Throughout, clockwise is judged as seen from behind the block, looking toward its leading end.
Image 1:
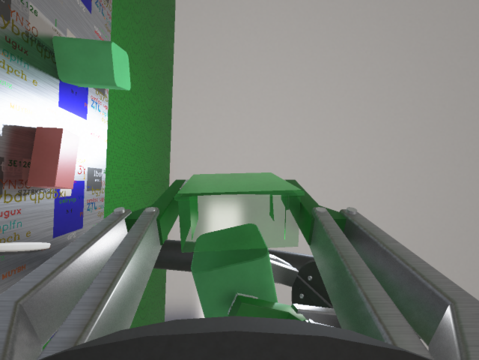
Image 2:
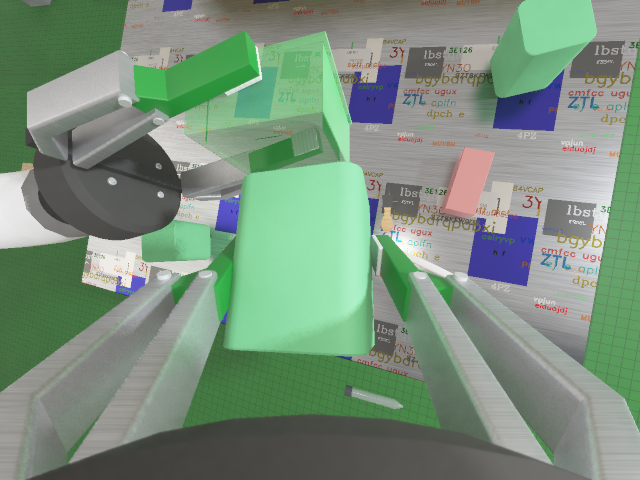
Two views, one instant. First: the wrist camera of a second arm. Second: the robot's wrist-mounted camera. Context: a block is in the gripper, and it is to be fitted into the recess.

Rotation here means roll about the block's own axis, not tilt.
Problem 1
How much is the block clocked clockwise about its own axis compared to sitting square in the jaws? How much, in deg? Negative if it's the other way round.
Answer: -16

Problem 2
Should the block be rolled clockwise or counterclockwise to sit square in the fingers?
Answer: Clockwise
